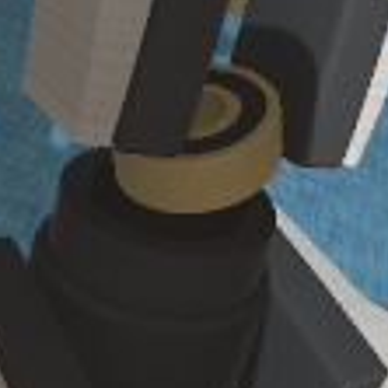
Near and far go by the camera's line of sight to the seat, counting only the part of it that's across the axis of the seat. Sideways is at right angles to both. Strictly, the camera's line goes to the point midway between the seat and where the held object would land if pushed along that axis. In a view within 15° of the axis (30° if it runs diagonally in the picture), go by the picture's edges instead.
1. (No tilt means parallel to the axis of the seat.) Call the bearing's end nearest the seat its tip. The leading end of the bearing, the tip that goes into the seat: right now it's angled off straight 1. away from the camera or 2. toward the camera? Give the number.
1
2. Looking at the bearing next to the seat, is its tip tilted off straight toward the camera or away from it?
Its tip is tilted off away from the camera.
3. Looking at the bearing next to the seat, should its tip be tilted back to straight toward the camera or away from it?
Its tip should be tilted back toward the camera.
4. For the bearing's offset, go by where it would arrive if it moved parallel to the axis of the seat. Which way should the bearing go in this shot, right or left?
It should go left.
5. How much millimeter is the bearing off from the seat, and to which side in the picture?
1.9 mm to the right
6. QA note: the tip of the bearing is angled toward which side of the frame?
Right
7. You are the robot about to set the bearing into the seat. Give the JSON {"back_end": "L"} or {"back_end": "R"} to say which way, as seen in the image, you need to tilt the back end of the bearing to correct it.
{"back_end": "R"}
